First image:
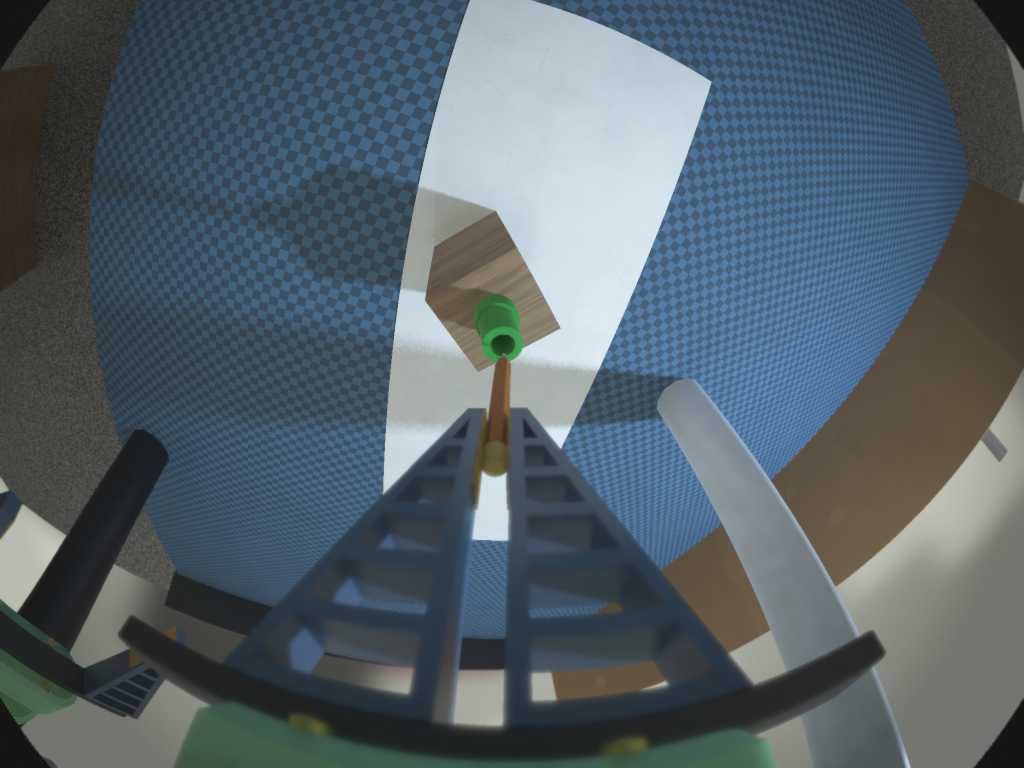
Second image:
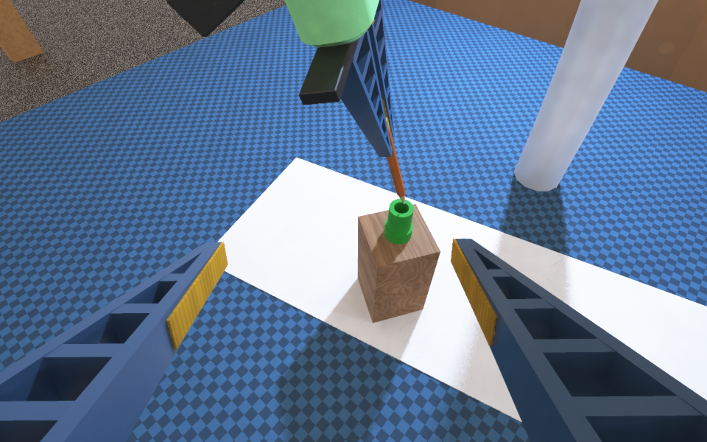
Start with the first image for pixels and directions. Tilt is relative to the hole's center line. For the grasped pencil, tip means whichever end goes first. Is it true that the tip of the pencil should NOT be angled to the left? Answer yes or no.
no
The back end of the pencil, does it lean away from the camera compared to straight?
No
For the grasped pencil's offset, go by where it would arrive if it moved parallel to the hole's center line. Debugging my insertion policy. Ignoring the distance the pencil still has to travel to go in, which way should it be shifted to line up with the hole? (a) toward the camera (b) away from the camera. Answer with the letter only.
a
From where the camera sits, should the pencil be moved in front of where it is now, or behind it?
in front
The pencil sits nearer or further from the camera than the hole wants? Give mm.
Further, 1.6 mm.
